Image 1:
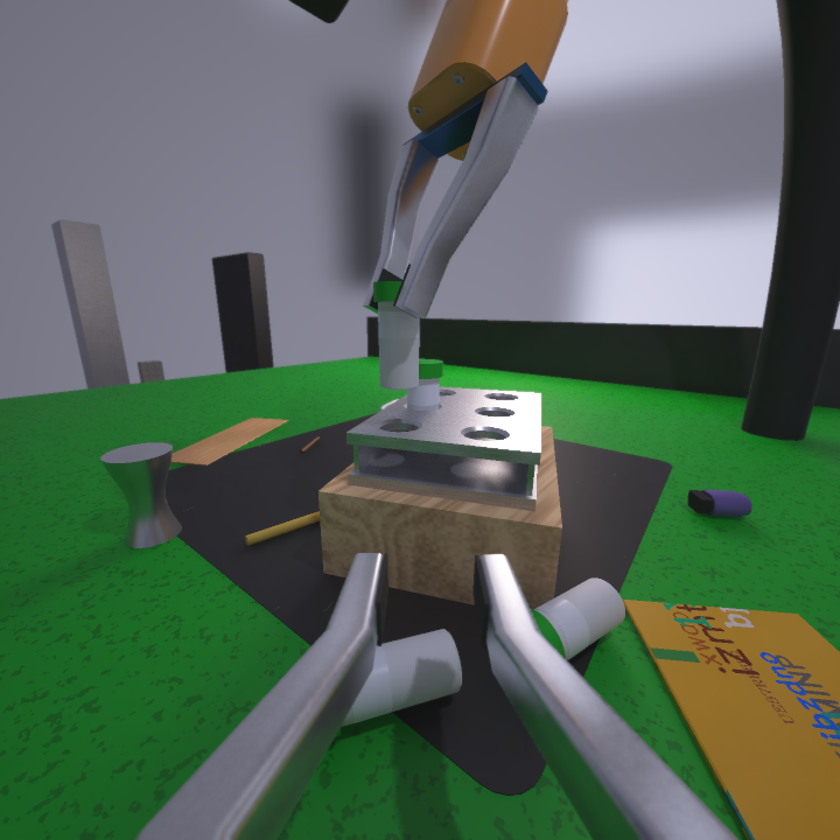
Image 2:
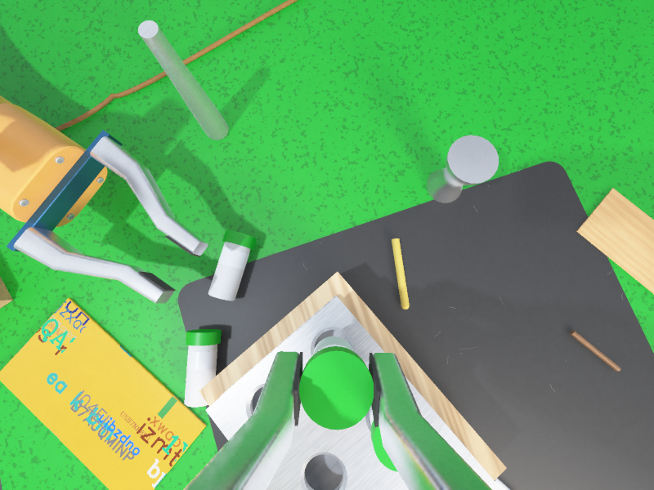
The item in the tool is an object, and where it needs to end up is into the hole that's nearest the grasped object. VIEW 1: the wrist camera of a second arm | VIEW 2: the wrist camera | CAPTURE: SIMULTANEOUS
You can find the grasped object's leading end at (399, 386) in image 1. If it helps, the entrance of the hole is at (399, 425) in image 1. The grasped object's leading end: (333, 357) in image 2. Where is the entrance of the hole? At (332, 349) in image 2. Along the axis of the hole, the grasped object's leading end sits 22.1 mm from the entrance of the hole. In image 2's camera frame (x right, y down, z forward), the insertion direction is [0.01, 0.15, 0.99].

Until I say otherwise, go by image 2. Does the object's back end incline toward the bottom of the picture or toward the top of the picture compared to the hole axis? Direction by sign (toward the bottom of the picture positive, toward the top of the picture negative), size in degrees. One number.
0
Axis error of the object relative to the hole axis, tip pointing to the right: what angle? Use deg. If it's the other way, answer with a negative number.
0
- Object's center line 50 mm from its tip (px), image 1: (398, 291)
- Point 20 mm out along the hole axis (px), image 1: (399, 390)
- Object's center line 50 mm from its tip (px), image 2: (336, 386)
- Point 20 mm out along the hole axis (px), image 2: (333, 356)
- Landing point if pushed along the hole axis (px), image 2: (332, 349)
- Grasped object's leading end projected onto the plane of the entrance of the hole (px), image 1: (399, 425)
